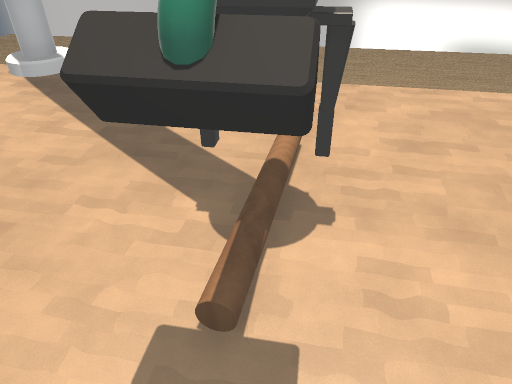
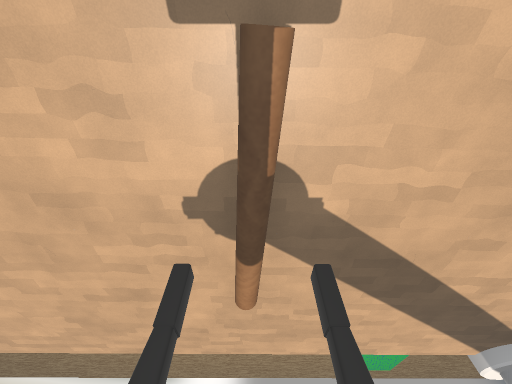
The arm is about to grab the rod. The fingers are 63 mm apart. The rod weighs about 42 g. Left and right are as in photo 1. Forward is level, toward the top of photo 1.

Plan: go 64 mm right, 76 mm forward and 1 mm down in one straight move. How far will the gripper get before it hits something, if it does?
All the way
